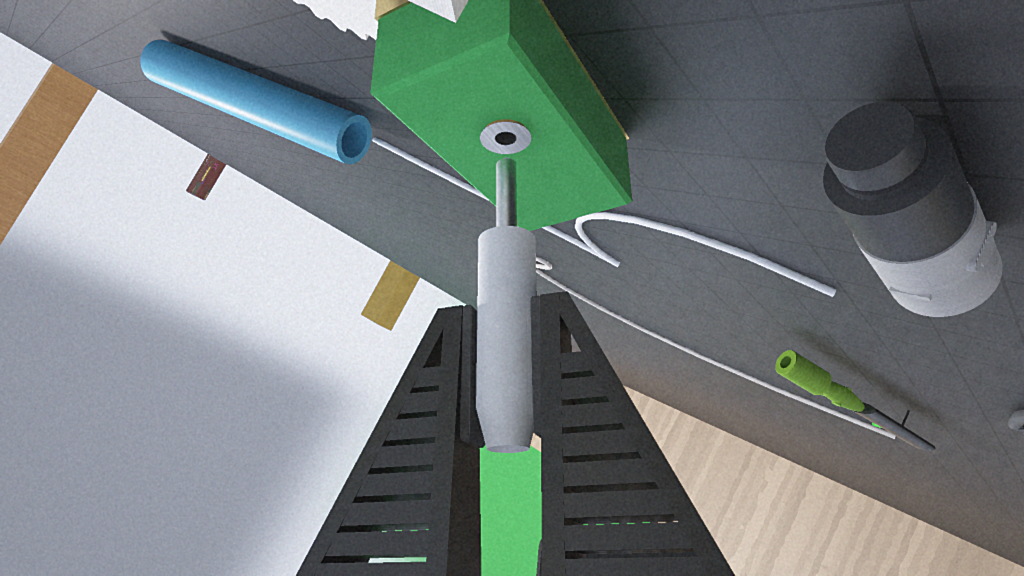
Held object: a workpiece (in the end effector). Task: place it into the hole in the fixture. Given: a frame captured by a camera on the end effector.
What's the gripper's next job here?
It's lined up and straight, so slide it straight in.

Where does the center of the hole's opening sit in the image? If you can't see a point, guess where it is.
[505, 138]

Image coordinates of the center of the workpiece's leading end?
[506, 161]

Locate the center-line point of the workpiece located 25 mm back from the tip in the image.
[507, 273]

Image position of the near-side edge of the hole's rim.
[505, 131]

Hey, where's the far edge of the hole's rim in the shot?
[505, 145]

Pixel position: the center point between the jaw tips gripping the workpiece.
[507, 308]

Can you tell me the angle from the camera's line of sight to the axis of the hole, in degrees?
53

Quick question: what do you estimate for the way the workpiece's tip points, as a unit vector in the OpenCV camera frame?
[-0.01, -0.91, 0.41]

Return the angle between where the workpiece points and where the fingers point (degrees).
0

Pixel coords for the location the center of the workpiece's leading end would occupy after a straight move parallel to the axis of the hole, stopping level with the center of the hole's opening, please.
[506, 138]
